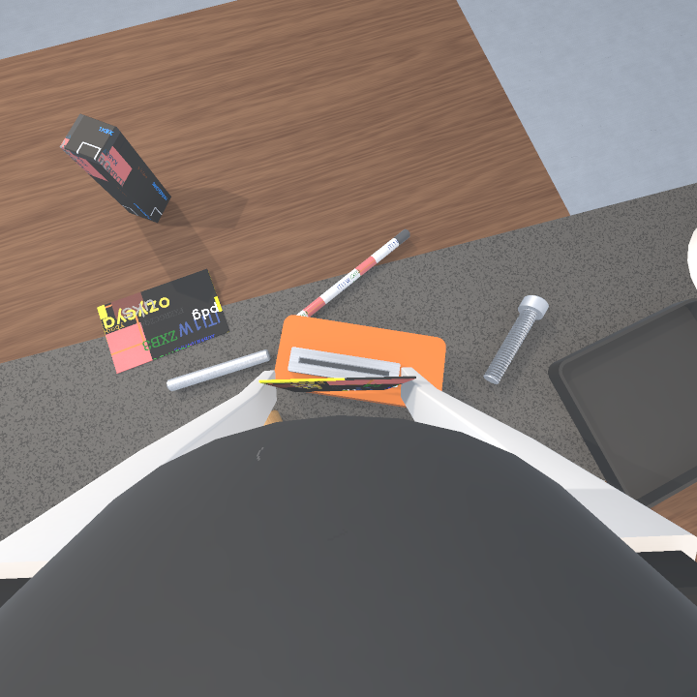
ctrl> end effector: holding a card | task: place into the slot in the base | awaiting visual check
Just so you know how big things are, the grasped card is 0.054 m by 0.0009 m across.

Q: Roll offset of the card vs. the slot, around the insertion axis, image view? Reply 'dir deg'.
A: ccw 10
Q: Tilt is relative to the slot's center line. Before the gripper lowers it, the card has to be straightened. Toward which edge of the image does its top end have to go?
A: Right
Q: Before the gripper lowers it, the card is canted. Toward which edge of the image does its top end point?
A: Left
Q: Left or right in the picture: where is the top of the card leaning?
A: Left
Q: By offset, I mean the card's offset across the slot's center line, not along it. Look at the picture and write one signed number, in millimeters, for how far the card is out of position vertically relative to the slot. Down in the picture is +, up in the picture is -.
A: +14 mm
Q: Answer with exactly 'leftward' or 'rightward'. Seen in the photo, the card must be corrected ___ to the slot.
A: rightward
